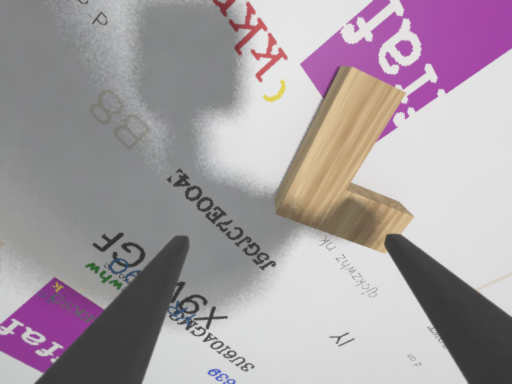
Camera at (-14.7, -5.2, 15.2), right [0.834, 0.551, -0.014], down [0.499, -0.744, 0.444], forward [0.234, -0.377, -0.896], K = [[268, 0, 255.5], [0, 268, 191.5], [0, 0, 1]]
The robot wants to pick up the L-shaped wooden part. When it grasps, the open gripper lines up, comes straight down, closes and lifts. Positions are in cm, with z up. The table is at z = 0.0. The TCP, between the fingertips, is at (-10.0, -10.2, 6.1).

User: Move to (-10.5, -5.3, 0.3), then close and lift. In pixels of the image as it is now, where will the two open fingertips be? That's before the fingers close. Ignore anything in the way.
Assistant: (249, 111) and (401, 108)

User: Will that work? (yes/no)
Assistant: yes

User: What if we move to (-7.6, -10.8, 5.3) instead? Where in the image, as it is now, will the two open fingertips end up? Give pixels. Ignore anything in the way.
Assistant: (233, 263) and (406, 262)

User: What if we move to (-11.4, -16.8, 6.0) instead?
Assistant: (104, 316) and (266, 316)

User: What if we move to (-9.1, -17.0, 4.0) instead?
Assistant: (159, 305) and (297, 304)

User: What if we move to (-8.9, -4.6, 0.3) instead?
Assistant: (280, 116) and (432, 114)
